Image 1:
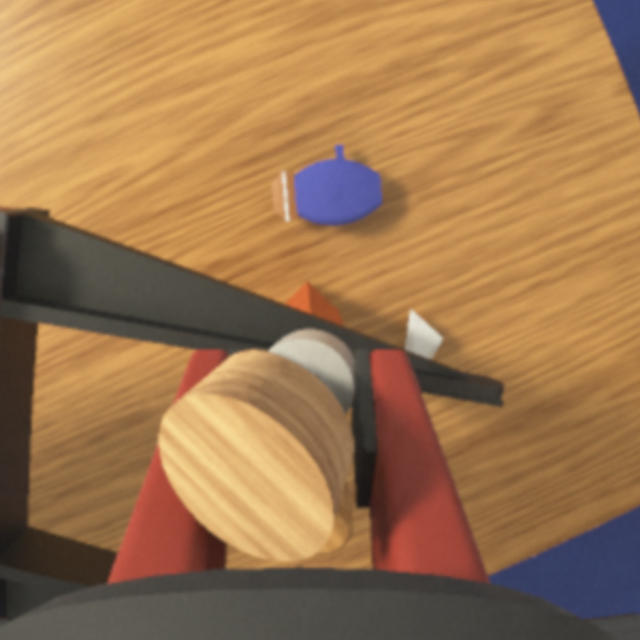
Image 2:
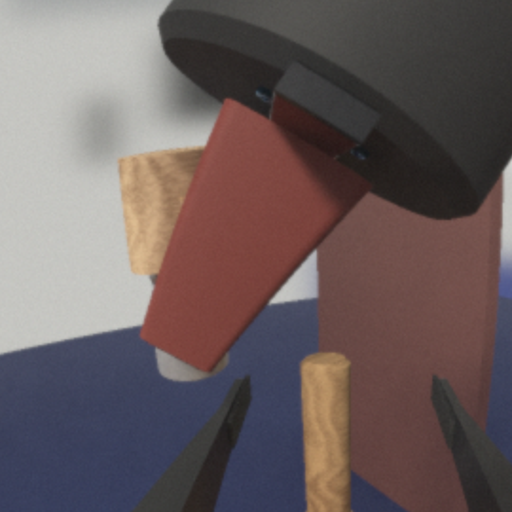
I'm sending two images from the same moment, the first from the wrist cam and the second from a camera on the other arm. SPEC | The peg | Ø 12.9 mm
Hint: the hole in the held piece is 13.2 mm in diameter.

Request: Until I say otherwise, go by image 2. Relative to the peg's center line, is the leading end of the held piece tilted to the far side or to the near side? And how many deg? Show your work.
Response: If it were straight, the held piece would be seen about 73° from end-on
It's seen about 63° from end-on
Its rear end leans 73 - 63 = 10° to the near side, so its leading end points to the far side
Answer: Far side, 10°

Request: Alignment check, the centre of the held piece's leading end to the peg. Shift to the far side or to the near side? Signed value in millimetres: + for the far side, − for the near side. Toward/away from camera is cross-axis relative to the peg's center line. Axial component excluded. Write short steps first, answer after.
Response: Image 2: leading end at (193, 364), peg at (325, 358)
Image 1: leading end at (311, 375), peg at (322, 531)
Let g be the gap along the axis, d the offset away from image 2's camera, and s the offset to the right in image 2
s ≈ -33.3 mm
In image 2 it looks -0.5 mm out along the axis: 0.95 g + 0.3 d + 0.04 s = -0.5
In image 1 it looks -0.1 mm across the axis (right is positive): 1.0 d - 0.06 s = -0.1
Solving: g = 1.5 mm, d = -2.1 mm
Answer: 2.1
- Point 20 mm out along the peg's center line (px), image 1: (326, 581)
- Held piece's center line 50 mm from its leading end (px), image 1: (248, 475)
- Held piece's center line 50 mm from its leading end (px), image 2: (171, 158)
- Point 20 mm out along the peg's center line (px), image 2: (324, 281)
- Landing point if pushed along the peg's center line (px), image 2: (194, 370)
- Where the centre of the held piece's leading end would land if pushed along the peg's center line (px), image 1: (311, 373)
